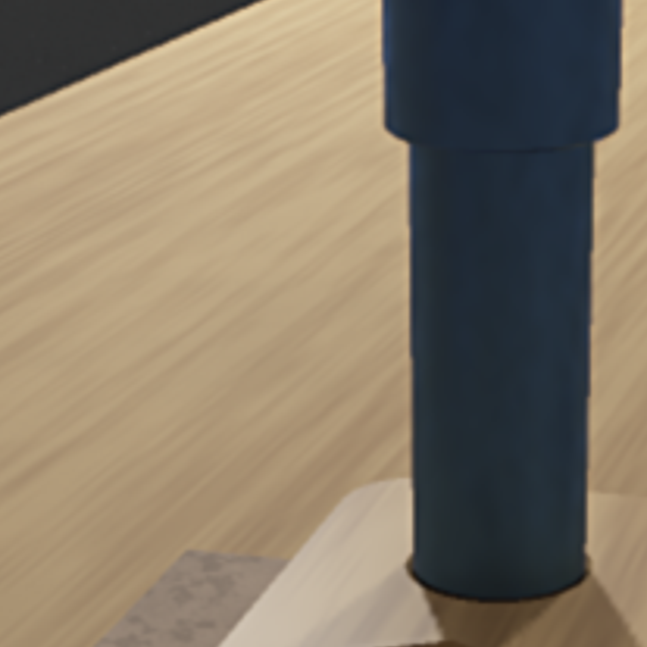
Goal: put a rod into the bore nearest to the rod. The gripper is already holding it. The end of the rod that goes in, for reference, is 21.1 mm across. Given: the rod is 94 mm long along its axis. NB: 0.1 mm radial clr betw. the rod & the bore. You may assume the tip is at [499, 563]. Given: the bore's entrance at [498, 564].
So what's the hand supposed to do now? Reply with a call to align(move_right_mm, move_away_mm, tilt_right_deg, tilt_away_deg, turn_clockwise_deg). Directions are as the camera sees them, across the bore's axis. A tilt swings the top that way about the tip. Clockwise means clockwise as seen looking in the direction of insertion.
align(-0.1, 0.1, 0, 0, 0)
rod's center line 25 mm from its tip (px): [500, 366]
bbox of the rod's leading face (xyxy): [413, 530, 585, 598]
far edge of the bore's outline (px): [498, 531]
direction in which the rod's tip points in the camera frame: [0.01, 0.92, 0.40]
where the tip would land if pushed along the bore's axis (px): [499, 564]
